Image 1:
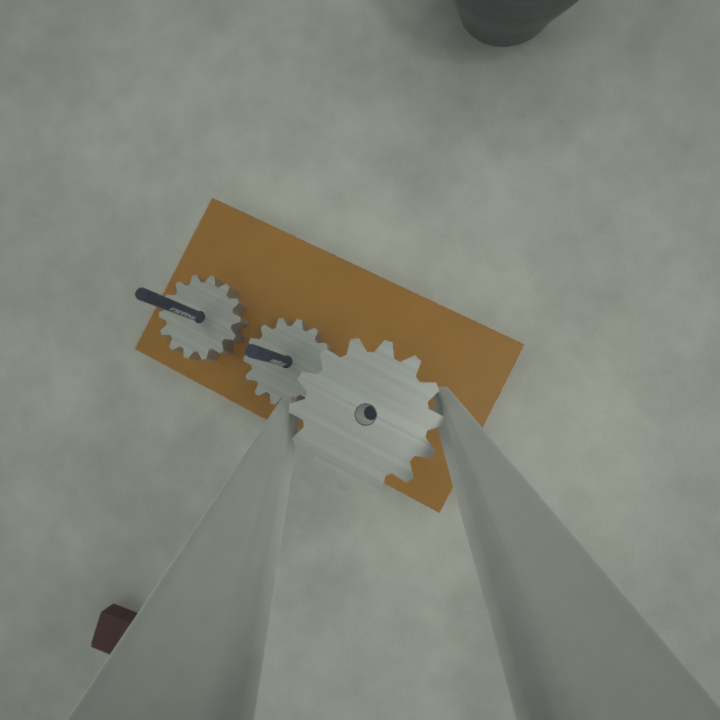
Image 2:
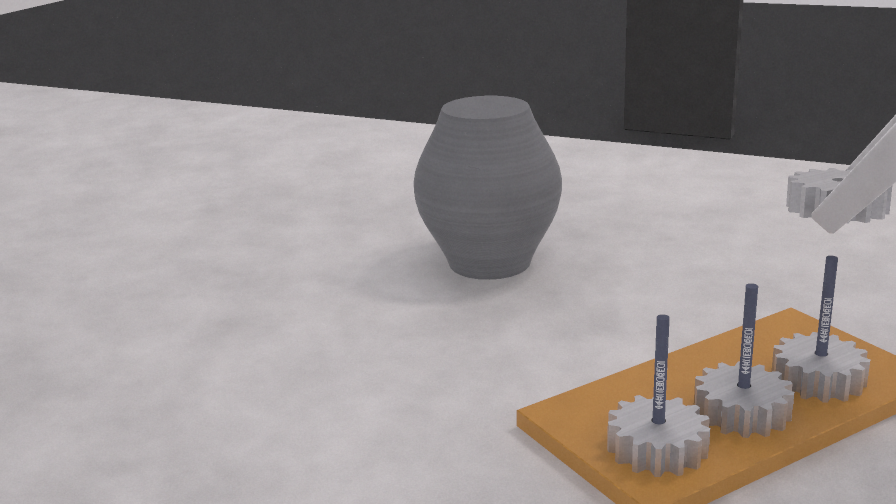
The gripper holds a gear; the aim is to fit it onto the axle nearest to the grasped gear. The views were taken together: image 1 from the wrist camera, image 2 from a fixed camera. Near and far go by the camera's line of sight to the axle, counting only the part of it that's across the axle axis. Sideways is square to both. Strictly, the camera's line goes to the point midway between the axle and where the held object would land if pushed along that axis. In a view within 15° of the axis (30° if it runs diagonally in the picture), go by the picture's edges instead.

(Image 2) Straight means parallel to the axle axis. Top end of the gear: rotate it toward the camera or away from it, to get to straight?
Toward
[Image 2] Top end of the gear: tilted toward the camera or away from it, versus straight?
Away
